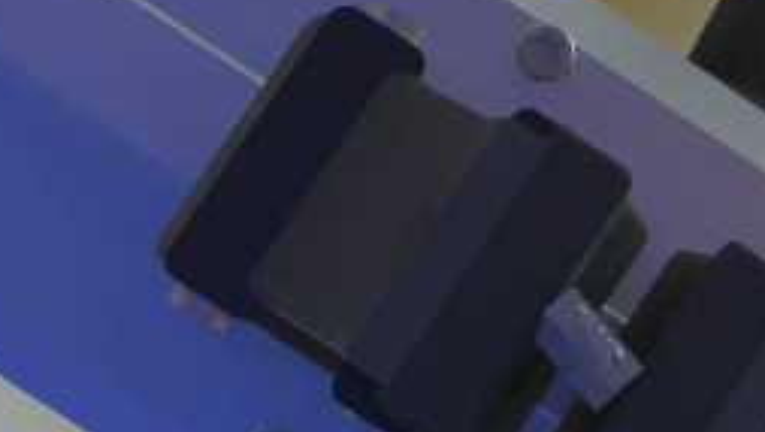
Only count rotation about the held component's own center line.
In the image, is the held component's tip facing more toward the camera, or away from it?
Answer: Toward

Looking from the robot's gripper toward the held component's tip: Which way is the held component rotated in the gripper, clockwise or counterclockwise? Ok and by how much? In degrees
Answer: Counterclockwise, 16°

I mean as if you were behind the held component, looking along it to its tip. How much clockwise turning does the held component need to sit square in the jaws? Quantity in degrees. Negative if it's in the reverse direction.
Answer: 16
